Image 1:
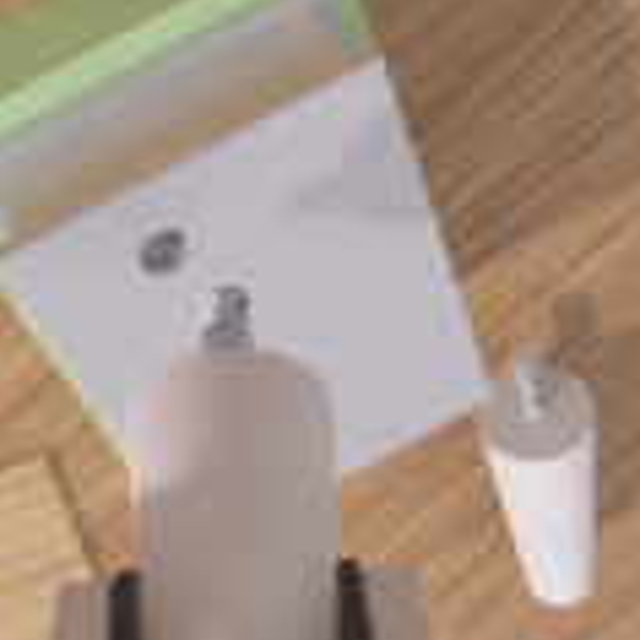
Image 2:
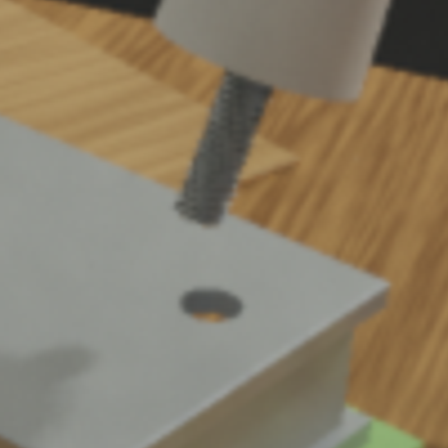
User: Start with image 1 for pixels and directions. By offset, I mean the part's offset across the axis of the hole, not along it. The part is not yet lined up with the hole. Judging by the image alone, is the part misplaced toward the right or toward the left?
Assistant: Toward the right
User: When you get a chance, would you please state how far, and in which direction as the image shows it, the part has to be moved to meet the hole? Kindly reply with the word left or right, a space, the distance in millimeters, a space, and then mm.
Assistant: left 4 mm
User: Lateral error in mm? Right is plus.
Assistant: 4 mm
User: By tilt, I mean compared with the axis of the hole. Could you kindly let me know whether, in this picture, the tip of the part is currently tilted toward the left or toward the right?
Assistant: The tip is tilted toward the right.
